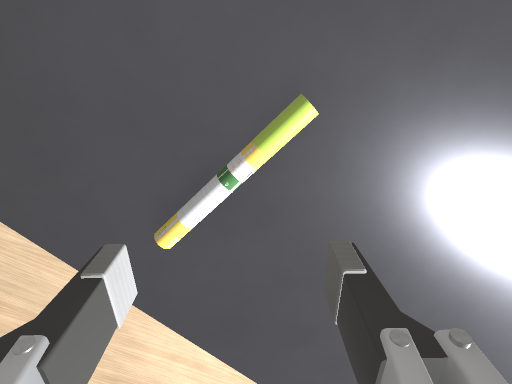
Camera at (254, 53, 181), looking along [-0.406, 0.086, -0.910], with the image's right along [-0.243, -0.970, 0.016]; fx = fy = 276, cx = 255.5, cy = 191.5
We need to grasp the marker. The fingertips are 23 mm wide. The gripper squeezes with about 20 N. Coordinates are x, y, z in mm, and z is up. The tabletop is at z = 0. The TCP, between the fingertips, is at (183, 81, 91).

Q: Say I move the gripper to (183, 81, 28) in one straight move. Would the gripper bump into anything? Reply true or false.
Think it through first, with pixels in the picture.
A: Path of the gripper's tip: (229, 268) to (236, 200)
Height above the table: 91 mm to 28 mm
Nothing is in the way.
Answer: false

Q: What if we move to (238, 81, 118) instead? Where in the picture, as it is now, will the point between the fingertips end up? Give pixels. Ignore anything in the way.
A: (156, 168)

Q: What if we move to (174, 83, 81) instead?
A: (230, 272)

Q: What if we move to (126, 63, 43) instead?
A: (285, 281)

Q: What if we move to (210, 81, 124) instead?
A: (191, 276)
